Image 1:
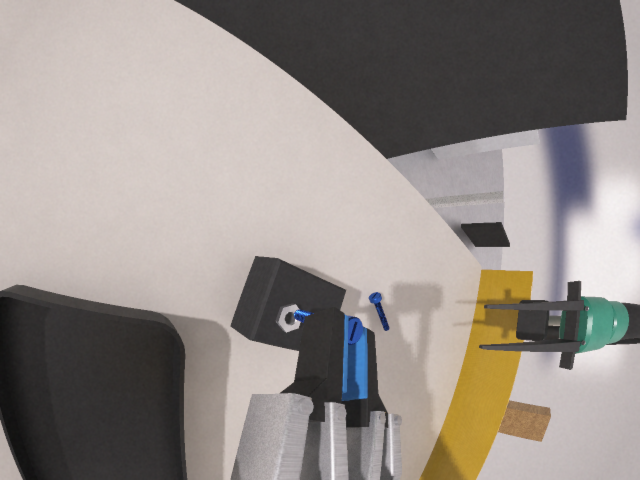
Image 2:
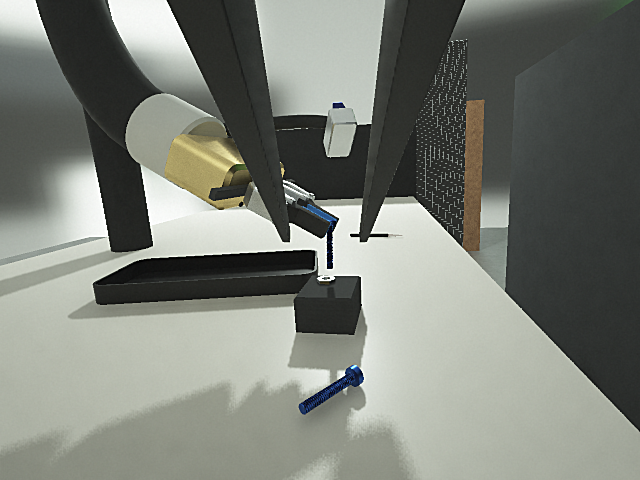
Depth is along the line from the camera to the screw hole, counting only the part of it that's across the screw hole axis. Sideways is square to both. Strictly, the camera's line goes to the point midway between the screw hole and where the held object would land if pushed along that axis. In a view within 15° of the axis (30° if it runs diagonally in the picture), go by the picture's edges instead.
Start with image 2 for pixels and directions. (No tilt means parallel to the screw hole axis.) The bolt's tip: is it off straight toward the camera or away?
Toward, by 5.7°.
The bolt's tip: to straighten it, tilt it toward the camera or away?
Away, by 5.7°.
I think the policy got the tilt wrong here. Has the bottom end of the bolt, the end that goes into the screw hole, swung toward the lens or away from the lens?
toward
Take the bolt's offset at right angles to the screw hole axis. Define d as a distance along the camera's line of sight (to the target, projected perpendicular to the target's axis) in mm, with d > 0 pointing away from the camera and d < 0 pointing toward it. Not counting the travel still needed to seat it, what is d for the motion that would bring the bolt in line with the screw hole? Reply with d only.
-2
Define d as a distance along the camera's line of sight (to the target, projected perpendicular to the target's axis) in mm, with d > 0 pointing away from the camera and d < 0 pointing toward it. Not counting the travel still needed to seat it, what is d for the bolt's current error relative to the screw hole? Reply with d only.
2
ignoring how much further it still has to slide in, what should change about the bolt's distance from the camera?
make it closer
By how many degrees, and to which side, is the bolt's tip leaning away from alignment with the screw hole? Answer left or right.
2.5 degrees, left
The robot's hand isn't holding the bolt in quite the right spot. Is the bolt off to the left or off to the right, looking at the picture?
It's off to the right.
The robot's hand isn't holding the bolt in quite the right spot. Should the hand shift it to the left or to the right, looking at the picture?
It should shift it to the left.
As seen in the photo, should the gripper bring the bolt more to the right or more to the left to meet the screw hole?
It should bring it more to the left.
